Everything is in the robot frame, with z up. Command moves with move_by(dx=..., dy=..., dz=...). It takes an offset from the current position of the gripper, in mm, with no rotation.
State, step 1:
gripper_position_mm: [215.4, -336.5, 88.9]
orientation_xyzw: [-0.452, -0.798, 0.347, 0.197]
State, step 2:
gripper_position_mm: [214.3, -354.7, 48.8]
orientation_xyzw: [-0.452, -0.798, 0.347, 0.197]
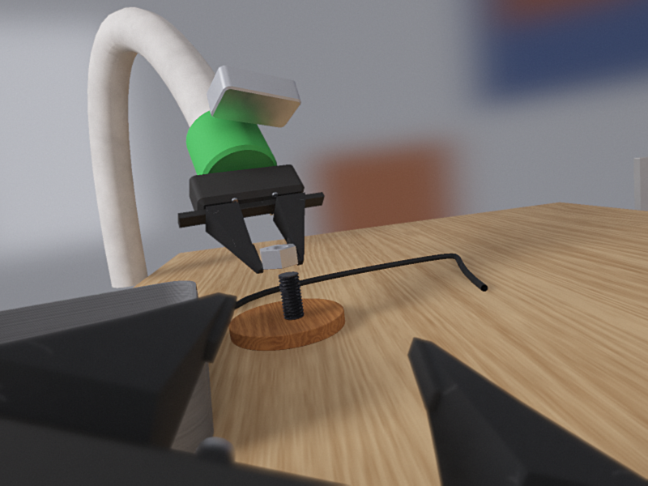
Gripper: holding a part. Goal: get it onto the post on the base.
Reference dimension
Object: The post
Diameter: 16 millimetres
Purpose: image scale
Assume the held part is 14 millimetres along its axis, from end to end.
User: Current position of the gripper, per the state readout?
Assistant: [214.3, -354.7, 48.8]
